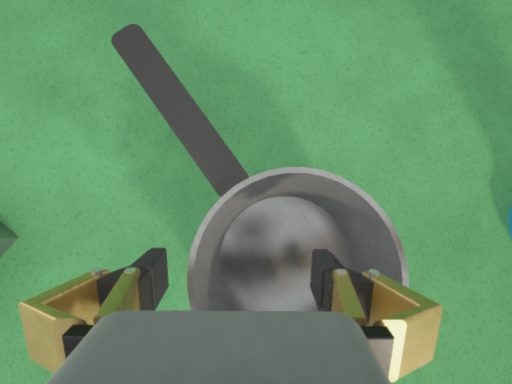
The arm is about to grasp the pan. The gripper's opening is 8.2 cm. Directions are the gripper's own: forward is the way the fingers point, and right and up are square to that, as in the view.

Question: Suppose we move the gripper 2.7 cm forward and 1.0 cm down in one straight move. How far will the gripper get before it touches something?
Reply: All the way
